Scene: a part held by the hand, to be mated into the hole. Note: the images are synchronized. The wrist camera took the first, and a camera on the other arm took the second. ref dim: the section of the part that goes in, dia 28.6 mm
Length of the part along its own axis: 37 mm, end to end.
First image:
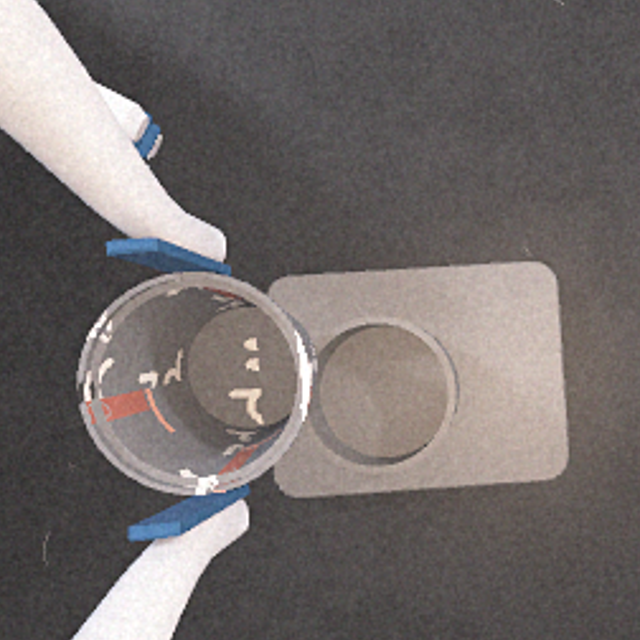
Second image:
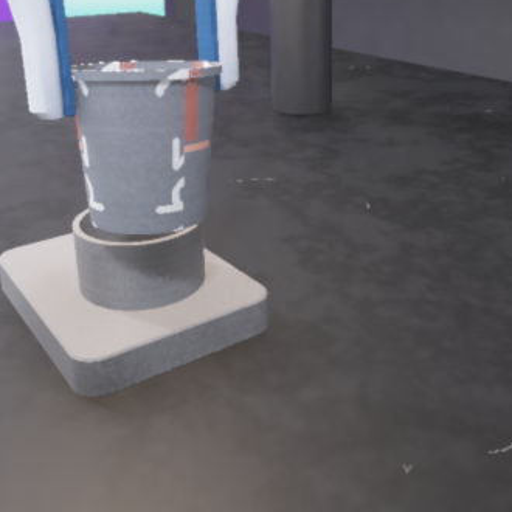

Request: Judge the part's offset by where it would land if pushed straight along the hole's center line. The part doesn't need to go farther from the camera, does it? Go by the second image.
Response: Yes, it does.
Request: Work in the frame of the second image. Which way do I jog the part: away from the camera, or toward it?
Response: away
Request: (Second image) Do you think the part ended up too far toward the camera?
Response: Yes
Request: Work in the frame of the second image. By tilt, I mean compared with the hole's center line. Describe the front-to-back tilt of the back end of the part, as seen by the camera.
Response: Leaning away from the camera
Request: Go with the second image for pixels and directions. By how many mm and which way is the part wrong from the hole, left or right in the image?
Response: 3 mm right
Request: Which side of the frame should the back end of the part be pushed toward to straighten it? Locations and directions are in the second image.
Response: Left
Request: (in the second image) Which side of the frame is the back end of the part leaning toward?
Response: Right
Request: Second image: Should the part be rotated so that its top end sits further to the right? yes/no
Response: no
